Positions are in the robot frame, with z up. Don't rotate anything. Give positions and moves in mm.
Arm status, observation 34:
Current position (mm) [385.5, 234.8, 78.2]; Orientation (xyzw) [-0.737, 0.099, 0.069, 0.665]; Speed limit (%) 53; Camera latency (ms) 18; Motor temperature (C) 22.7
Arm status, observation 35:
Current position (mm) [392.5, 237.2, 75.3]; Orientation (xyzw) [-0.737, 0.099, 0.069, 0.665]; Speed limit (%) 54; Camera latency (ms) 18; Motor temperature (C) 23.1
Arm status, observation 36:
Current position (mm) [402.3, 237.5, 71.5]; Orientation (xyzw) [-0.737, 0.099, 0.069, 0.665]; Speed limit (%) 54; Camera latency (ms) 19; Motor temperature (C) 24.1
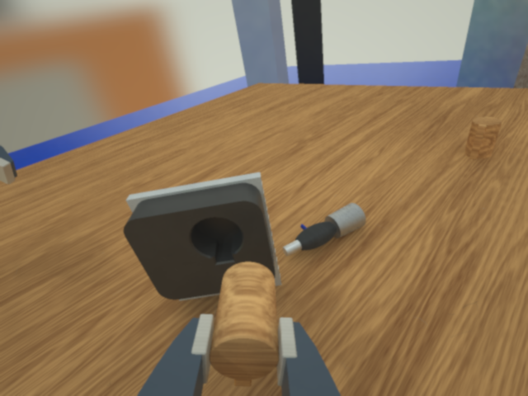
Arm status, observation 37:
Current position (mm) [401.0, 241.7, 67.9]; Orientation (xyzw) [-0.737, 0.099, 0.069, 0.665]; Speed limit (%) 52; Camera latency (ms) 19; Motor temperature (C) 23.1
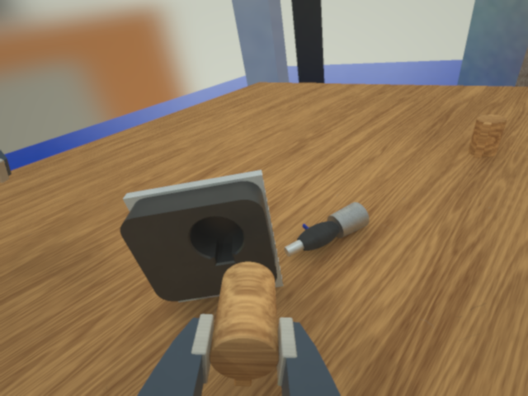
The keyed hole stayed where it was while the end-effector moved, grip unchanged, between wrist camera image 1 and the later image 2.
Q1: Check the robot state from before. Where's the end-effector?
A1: [401.0, 241.7, 67.9]
